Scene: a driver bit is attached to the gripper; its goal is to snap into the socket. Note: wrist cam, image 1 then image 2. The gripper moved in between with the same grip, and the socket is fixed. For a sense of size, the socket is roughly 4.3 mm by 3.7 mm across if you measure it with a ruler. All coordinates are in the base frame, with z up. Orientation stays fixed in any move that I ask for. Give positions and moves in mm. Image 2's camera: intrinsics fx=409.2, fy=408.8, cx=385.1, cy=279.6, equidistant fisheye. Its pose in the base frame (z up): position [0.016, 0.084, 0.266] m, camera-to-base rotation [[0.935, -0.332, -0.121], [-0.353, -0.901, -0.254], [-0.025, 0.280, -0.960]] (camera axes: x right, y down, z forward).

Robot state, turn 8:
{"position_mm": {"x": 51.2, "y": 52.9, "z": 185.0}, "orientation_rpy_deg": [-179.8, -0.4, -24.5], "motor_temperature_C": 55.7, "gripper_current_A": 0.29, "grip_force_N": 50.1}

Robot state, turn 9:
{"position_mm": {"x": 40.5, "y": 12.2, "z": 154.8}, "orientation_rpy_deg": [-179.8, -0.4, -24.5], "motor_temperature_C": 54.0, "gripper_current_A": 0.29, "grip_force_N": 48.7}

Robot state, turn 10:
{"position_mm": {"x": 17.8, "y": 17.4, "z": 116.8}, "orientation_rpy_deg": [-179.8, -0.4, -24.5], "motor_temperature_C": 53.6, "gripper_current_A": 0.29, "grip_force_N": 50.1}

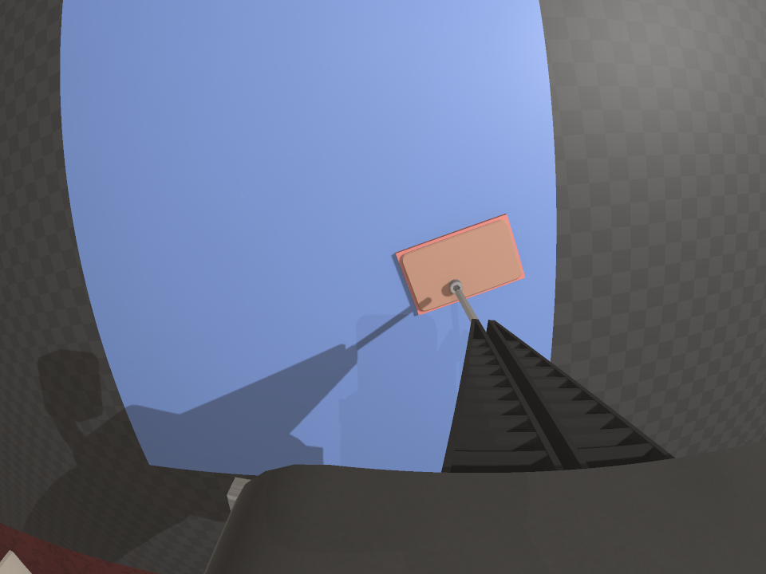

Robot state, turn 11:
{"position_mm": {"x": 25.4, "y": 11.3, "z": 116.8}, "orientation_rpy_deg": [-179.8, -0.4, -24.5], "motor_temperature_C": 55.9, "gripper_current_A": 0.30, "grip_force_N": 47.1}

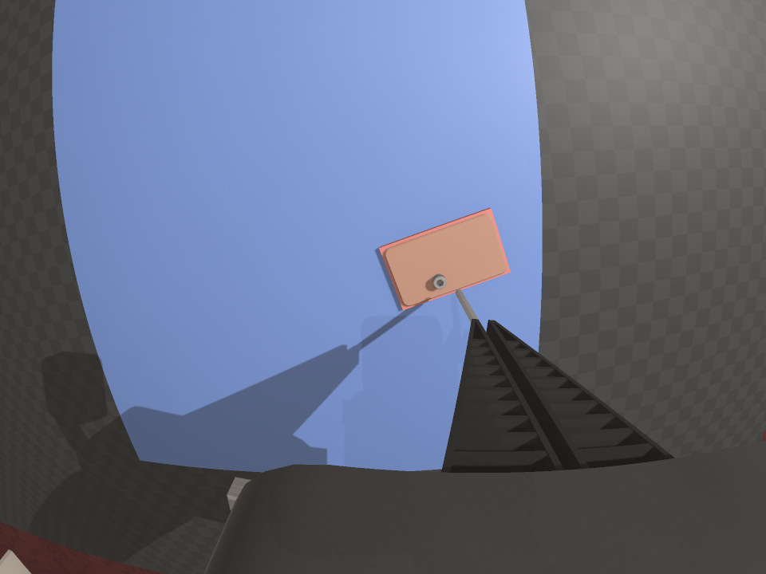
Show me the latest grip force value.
47.1 N
